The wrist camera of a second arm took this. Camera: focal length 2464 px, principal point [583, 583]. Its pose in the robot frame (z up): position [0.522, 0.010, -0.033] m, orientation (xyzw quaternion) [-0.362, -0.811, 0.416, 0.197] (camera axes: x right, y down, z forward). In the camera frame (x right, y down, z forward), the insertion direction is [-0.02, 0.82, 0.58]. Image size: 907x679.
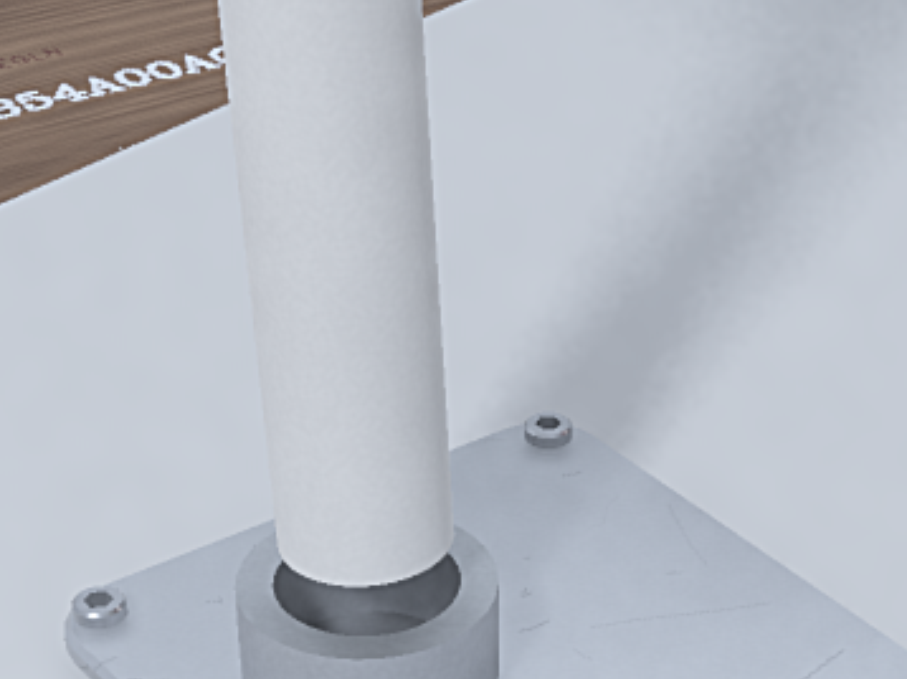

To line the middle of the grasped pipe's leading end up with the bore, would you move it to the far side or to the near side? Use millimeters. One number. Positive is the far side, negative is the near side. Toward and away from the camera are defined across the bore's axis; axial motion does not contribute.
0
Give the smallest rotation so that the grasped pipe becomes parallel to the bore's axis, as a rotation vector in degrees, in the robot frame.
[-2, -1, 0]
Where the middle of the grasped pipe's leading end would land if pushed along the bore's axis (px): [367, 580]
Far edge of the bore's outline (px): [365, 528]
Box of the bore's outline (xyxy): [273, 528, 461, 636]
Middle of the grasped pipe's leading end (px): [366, 536]
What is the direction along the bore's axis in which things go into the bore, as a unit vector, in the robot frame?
[0.00, 0.00, -1.00]
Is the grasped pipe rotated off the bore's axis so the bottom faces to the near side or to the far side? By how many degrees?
Near side, 1°
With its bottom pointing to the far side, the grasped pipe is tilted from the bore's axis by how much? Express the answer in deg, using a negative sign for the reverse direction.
-1
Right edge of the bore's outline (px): [461, 576]
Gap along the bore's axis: 6 mm
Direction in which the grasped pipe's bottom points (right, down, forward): [0.02, 0.83, 0.56]
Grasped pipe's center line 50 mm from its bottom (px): [329, 102]
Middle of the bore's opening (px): [367, 580]
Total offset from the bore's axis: 0 mm
